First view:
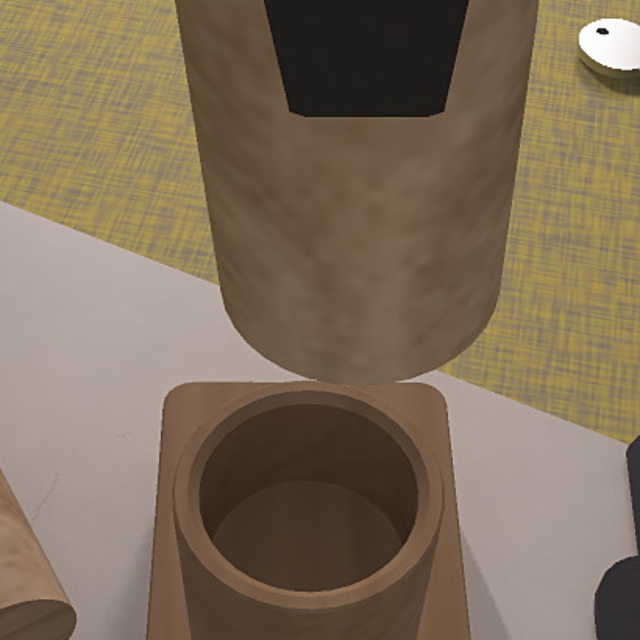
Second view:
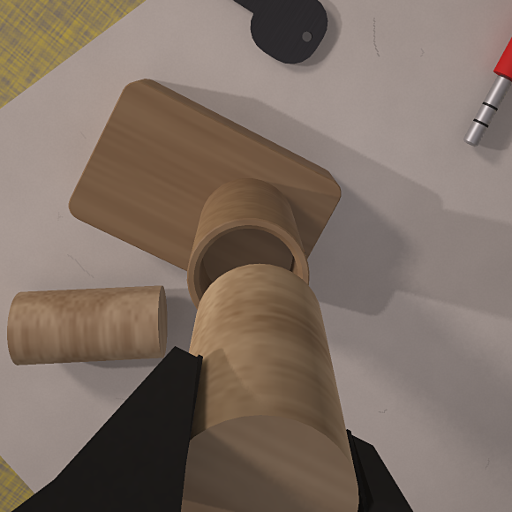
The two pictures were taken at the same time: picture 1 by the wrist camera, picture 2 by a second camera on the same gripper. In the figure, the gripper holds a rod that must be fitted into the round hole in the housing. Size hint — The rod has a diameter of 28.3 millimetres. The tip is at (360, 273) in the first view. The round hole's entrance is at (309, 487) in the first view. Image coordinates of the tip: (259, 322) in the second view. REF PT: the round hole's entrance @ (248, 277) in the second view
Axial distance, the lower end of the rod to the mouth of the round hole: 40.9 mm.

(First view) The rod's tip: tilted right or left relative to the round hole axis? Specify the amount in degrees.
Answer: 4° right

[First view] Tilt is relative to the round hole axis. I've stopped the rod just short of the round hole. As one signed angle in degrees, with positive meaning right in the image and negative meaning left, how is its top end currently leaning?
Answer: -4°

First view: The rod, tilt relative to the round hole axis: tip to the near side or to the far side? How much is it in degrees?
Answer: 1° to the far side
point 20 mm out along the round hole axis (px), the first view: (313, 395)
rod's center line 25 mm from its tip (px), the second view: (259, 383)
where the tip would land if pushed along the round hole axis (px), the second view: (255, 265)
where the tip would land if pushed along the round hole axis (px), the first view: (343, 487)
